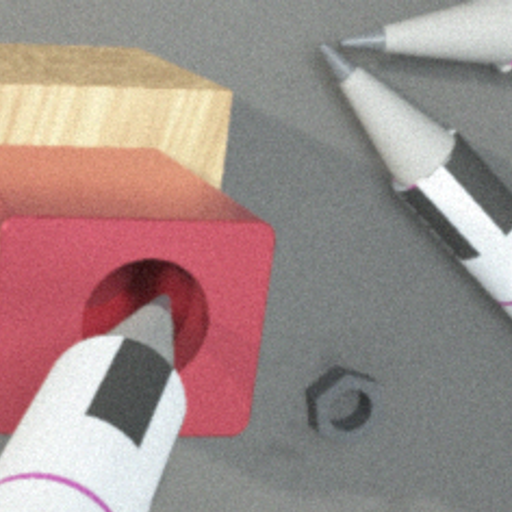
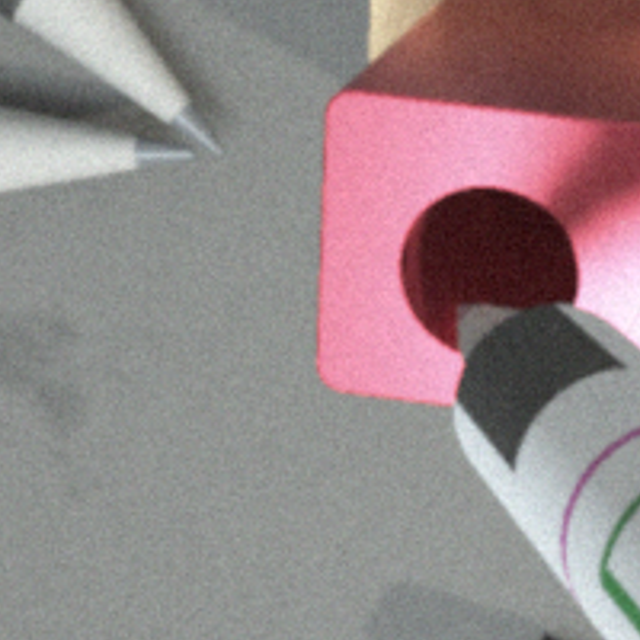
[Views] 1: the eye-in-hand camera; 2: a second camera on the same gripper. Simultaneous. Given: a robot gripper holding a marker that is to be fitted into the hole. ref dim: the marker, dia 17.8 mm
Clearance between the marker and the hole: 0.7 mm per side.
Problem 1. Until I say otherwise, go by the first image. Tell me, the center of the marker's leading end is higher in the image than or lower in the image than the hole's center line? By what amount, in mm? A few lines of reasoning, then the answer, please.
Leading end at (164, 300), hole at (145, 322)
Gap along the axis ≈ 1.6 mm
Pushed straight in, it lands at (161, 297)
Its miss has a component of 25.1 px toward the top of the picture
Scale that way ≈ 6.71 px/mm
Offset = 25.1 / 6.71 = 3.7 mm
Final answer: Higher, 3.7 mm
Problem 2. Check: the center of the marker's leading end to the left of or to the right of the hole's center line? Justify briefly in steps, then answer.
Leading end at (164, 300), hole at (145, 322)
Gap along the axis ≈ 1.6 mm
Pushed straight in, it lands at (161, 297)
Its miss has a component of 14.1 px right
Scale that way ≈ 6.71 px/mm
Offset = 14.1 / 6.71 = 2.1 mm
Final answer: Right
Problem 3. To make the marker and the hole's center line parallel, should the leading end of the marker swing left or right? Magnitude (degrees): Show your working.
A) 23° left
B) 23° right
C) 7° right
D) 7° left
Leading end at (164, 300)
50 mm back along its center line: (93, 445)
If it were straight, that would be at (269, 408)
The difference has a component of 163.0 px left
At about 8.34 px/mm, that's 163.0 / 8.34 = 19.5 mm
Its tail end leans asin(19.5 / 50) = 23° that way, so its leading end points right
Final answer: A
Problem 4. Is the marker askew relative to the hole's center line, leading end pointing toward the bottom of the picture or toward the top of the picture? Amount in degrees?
Up, 6°
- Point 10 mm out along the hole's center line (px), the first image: (162, 341)
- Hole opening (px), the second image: (489, 274)
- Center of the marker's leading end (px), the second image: (465, 311)
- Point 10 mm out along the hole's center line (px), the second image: (470, 304)
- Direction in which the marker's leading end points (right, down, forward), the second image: [-0.31, -0.27, 0.91]
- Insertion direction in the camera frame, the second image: [0.09, -0.37, 0.93]
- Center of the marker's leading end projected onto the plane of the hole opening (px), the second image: (468, 307)
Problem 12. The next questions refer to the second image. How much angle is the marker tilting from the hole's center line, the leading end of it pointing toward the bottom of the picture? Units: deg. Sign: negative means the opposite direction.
5
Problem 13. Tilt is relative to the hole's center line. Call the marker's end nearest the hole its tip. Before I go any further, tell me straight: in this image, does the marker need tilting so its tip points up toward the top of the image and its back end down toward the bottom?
Yes
